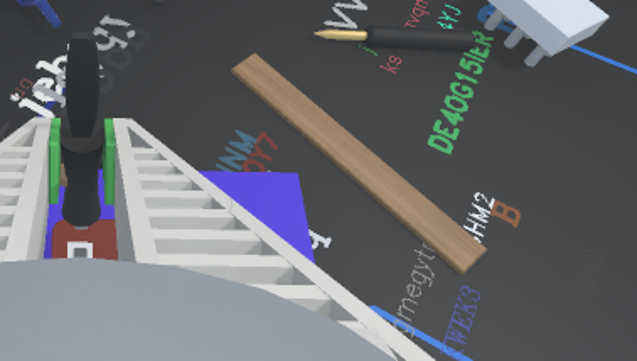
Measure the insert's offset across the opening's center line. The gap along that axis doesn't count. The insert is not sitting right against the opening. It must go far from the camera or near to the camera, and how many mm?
Near to the camera, by 4.2 mm.
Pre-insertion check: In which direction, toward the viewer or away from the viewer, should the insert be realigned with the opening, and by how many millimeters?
Toward the viewer, 4.2 mm
